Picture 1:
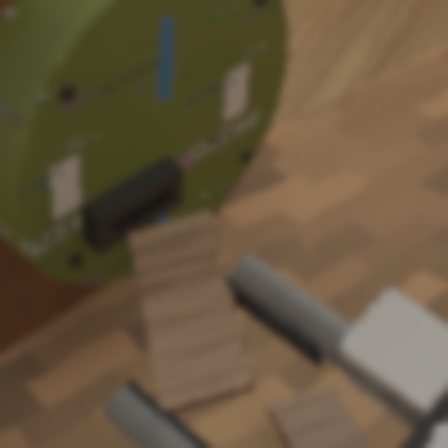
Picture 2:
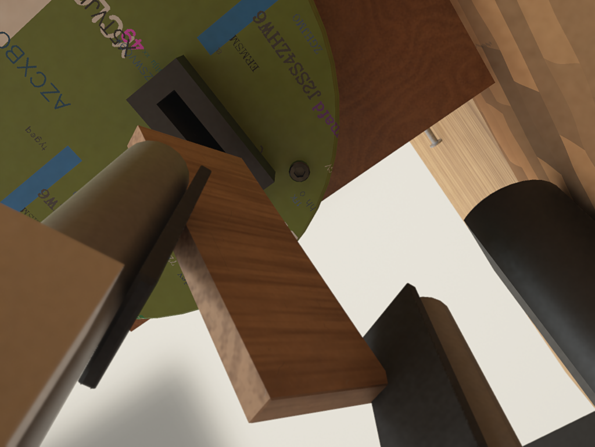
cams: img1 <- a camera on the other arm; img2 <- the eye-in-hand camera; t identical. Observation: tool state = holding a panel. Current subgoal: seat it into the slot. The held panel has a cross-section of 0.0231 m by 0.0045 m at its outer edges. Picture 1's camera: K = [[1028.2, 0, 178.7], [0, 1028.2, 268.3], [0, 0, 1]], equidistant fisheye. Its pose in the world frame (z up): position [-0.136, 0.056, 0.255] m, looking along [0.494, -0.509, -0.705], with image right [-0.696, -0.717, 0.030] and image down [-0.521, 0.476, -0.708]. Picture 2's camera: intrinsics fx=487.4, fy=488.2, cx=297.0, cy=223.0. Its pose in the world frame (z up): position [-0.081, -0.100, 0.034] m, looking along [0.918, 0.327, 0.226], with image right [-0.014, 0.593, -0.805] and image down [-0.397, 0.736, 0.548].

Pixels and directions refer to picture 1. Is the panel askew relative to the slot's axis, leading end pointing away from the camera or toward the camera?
Away
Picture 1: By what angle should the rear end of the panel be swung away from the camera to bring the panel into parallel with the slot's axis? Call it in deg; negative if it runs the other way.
15
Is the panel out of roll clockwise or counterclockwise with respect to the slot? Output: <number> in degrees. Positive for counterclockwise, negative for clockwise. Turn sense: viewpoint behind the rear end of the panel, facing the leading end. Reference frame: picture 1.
22
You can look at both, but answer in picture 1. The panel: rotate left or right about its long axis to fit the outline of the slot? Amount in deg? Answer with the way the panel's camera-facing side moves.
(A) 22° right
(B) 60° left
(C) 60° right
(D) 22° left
A
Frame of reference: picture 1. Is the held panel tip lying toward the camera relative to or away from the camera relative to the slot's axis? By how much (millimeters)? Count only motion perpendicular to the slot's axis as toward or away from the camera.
Away, 0.4 mm
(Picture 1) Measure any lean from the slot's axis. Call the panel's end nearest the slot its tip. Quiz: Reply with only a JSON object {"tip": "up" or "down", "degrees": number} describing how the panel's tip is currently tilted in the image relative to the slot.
{"tip": "up", "degrees": 32}
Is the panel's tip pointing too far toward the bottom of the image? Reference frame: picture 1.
No
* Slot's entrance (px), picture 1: x=142, y=210
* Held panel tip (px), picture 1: x=171, y=226
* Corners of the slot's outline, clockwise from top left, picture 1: x=110, y=223, x=173, y=185, x=172, y=199, x=111, y=236
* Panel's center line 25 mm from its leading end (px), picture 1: x=187, y=300
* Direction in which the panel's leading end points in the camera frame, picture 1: [-0.17, -0.79, 0.58]
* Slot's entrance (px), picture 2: x=202, y=142
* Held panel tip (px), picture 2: x=188, y=151
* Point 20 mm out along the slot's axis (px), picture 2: x=184, y=170
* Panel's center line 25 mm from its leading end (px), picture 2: x=237, y=239
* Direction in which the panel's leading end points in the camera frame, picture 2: [-0.46, -0.65, 0.61]
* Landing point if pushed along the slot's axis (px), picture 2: x=197, y=138
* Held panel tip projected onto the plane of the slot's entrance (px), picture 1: x=145, y=208
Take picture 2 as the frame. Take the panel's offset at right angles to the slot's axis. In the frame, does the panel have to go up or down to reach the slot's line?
It has to go down in the frame.
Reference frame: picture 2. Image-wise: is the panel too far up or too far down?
Too far up
